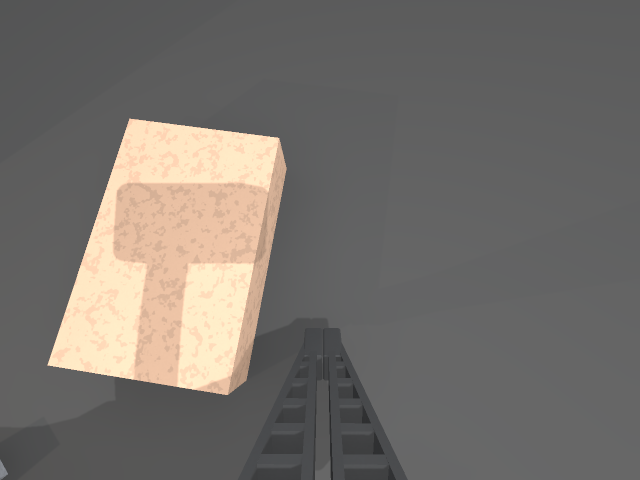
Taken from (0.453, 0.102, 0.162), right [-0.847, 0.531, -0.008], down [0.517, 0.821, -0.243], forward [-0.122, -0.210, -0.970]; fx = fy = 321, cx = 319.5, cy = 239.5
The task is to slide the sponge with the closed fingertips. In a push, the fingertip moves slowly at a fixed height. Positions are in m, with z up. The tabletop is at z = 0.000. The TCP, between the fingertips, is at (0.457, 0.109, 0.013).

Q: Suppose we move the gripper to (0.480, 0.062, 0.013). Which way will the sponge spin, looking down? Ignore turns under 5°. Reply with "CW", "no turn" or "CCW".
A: no turn

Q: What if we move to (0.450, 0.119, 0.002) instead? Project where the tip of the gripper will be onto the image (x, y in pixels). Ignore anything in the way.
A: (347, 348)

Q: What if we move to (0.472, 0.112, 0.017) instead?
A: (296, 364)
